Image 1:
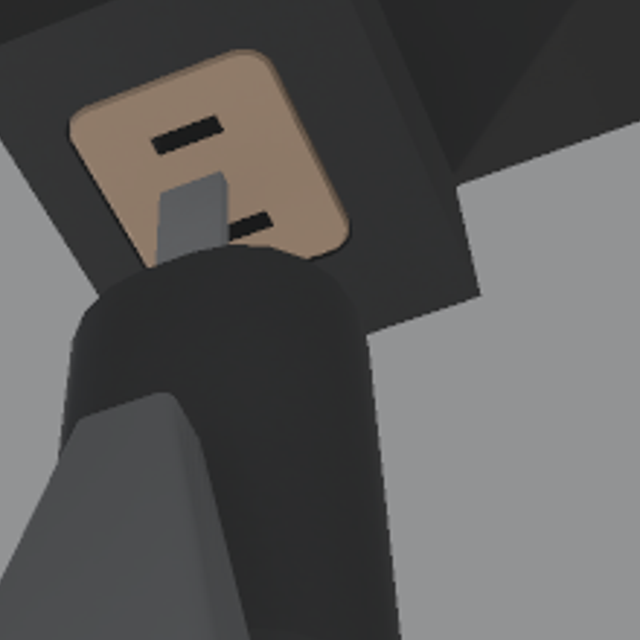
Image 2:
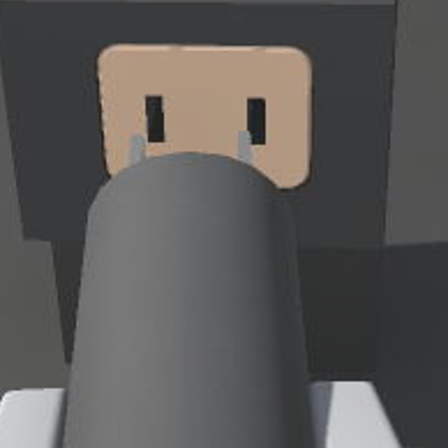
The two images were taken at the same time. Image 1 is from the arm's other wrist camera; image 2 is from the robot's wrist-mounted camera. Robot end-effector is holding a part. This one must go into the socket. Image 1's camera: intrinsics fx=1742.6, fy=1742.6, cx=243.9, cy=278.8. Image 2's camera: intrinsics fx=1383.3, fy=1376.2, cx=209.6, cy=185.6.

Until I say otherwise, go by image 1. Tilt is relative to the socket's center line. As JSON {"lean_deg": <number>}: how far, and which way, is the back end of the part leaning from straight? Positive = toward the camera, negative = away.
{"lean_deg": 5}
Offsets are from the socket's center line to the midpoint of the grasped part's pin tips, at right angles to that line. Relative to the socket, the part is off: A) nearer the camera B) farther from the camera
B
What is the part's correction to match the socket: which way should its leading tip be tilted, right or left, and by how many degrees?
Left, 2 degrees
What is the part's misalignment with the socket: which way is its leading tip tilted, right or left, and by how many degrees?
Right, 2 degrees
